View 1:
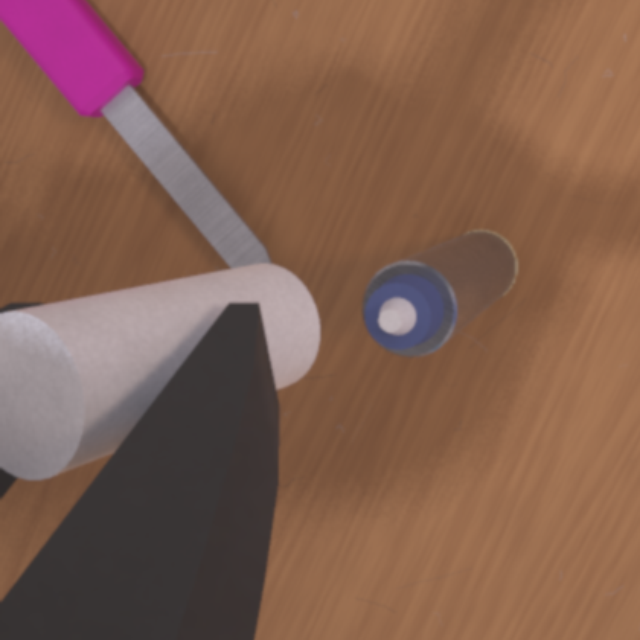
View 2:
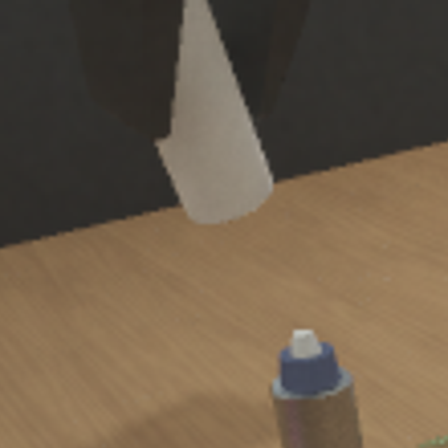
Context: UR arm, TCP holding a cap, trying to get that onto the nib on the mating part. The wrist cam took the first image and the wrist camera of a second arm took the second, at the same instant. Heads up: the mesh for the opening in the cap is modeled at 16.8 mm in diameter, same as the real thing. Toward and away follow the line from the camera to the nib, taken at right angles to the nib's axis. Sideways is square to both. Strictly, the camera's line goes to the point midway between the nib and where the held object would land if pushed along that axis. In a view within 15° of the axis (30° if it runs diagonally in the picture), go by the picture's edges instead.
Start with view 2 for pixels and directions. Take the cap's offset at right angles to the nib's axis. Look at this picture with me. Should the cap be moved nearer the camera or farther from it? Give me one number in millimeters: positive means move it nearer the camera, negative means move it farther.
-2.8 mm

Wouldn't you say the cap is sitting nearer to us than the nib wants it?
Yes

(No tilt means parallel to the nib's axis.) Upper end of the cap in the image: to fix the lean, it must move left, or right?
right

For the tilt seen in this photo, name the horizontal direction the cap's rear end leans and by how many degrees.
Left, 10.5°

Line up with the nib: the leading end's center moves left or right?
Right

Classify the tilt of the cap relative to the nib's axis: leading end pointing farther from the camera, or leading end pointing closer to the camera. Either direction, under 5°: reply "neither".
Farther

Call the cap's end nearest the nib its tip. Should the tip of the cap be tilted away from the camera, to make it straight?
No
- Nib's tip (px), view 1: (390, 320)
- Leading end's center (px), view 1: (269, 325)
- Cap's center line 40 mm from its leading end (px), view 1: (38, 391)
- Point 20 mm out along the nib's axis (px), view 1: (353, 342)
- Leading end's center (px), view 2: (230, 198)
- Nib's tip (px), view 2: (302, 332)
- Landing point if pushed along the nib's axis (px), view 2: (260, 343)
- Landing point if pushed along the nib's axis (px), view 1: (343, 293)

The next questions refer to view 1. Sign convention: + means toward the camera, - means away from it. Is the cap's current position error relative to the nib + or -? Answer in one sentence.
The error is -.

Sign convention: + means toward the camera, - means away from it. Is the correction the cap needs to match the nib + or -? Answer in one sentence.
The correction is +.
